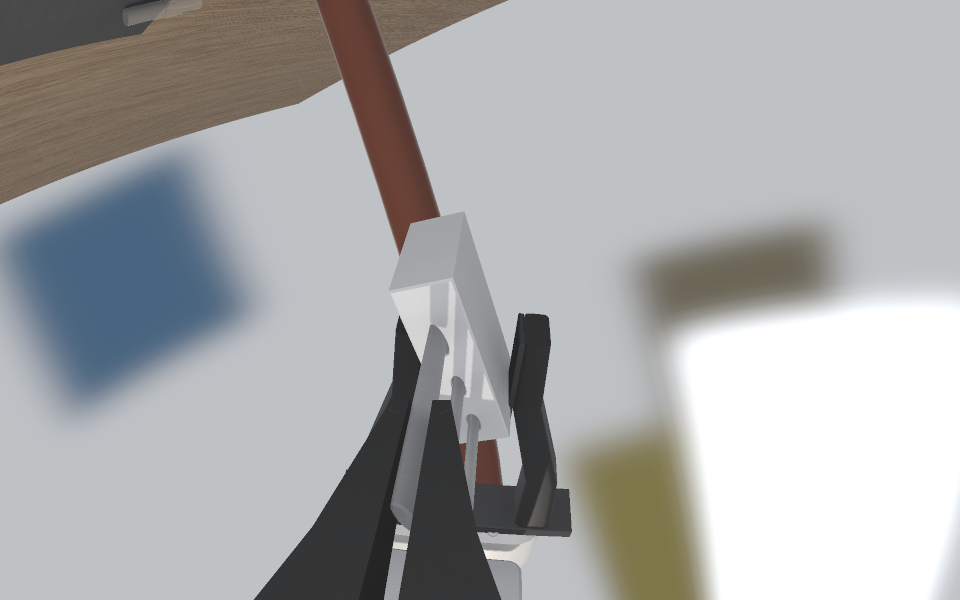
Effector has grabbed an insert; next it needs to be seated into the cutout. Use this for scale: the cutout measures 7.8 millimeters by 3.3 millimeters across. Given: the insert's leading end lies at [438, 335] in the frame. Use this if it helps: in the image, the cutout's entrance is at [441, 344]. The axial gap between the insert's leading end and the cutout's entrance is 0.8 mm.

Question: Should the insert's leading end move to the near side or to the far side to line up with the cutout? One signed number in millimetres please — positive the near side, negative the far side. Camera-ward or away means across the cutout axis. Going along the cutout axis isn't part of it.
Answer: -3.8
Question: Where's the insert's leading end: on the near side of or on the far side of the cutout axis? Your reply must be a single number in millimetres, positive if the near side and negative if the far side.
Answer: 3.8
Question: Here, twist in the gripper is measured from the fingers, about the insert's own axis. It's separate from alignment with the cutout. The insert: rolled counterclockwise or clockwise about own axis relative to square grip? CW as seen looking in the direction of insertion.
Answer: counterclockwise
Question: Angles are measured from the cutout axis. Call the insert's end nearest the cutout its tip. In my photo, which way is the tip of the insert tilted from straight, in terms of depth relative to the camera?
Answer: Away from the camera
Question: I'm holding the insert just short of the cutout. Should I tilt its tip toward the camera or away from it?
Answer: Toward the camera.
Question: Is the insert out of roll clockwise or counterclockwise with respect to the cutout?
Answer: counterclockwise
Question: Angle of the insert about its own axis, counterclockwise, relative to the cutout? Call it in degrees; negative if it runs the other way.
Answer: 16.0
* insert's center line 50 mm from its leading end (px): [418, 443]
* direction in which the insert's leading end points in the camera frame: [0.00, -0.33, 0.95]
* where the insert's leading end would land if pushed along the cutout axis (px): [438, 332]
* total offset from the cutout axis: 4.0 mm
